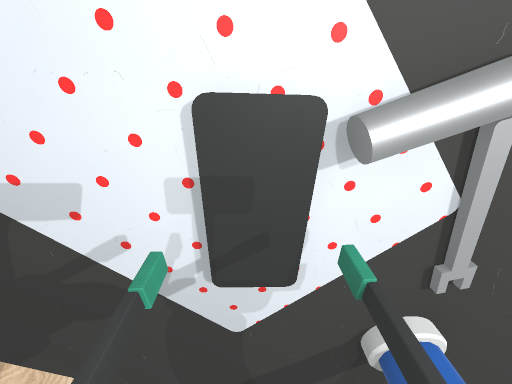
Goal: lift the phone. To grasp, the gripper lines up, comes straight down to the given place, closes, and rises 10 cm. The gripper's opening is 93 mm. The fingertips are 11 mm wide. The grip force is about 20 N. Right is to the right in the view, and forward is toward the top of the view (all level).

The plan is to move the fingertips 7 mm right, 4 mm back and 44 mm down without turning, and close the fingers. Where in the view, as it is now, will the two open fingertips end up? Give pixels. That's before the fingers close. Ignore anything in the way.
[198, 217] and [322, 213]

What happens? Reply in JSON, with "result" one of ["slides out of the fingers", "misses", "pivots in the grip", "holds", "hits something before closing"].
{"result": "holds"}

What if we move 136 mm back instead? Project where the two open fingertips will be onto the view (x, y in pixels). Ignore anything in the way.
[200, 373] and [307, 368]

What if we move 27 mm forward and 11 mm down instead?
[162, 206] and [341, 200]
